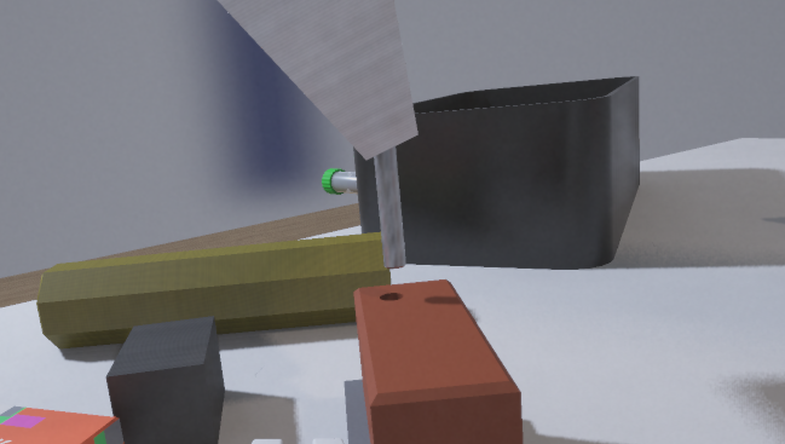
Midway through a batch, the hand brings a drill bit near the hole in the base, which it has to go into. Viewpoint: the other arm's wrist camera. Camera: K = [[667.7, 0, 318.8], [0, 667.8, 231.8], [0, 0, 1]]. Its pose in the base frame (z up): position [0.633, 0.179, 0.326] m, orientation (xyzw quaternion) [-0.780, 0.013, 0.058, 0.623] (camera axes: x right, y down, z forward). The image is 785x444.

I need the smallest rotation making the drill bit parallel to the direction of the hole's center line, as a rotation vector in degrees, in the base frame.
[6, 0, 0]
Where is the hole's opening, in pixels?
[391, 296]
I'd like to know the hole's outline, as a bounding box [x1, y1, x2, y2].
[379, 292, 403, 300]
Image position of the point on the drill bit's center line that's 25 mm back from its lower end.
[385, 159]
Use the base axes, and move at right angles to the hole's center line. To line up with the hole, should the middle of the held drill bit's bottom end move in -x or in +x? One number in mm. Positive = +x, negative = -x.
-1.4
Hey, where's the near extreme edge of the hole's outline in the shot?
[391, 300]
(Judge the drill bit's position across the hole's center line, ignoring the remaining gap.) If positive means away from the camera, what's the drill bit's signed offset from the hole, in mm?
-1.5 mm
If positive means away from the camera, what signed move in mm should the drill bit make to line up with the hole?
+1.5 mm
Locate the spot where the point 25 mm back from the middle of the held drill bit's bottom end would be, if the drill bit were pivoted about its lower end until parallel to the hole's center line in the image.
[386, 159]
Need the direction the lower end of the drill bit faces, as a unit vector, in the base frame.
[0.00, -0.10, -0.99]
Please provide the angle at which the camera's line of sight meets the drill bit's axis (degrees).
80°
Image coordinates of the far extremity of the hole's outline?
[391, 293]
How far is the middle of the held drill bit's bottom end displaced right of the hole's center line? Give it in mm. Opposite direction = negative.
1.5
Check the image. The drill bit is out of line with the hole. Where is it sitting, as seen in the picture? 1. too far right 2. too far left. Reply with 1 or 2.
1
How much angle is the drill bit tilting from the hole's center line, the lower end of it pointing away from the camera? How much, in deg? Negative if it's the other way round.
-6
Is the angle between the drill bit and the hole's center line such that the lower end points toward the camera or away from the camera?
Toward
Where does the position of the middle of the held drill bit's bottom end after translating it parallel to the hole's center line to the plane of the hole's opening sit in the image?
[398, 298]
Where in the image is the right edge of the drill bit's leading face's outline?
[404, 266]
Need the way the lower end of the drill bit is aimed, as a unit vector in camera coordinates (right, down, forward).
[0.10, 0.99, 0.12]
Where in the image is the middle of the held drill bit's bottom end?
[395, 267]
